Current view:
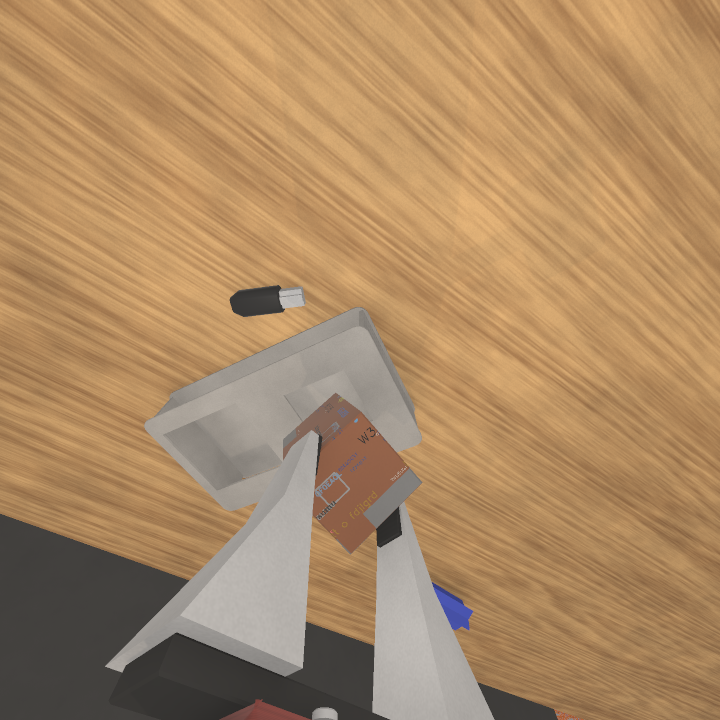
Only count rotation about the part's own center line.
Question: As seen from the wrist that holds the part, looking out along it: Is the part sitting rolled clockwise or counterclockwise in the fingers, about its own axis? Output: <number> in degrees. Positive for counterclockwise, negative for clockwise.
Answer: -9
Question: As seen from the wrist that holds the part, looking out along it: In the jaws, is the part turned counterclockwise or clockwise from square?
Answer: clockwise
